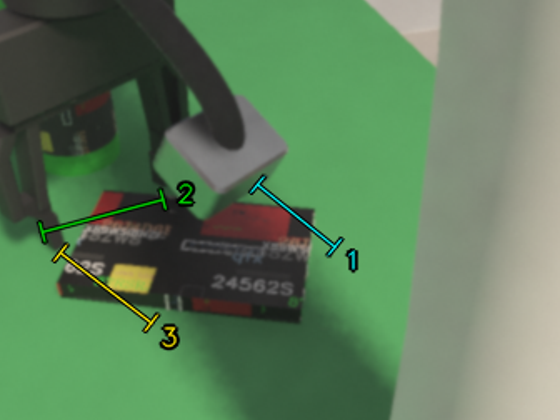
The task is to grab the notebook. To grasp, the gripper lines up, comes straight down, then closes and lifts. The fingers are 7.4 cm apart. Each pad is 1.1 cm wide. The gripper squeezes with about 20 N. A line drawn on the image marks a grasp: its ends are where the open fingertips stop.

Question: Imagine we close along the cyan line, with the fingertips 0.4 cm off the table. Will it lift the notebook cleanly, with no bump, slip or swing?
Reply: No.
